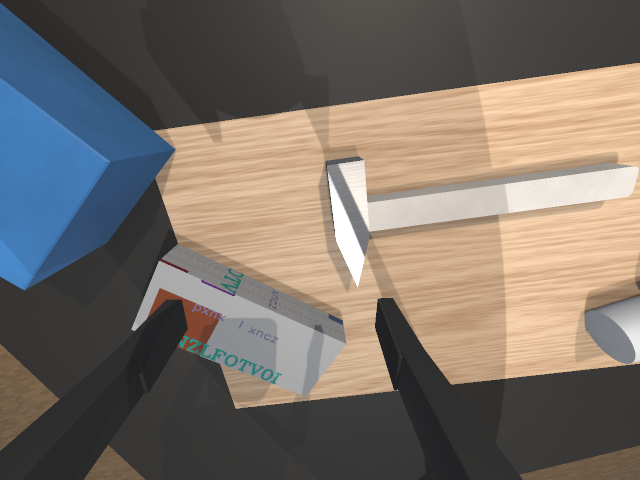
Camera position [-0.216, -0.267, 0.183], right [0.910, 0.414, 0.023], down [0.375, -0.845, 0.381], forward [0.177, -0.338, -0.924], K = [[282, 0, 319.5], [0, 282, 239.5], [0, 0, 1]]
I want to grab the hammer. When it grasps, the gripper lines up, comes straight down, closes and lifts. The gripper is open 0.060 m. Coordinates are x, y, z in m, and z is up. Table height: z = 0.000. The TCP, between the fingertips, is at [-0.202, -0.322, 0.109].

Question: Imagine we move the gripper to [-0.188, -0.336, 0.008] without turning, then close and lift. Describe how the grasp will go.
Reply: A finger hits the hammer on the way in.

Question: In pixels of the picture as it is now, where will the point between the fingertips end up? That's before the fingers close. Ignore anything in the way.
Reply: [309, 243]

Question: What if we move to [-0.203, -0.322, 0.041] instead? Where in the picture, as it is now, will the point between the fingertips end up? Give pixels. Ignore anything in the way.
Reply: [293, 234]

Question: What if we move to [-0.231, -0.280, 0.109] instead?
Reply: [235, 143]
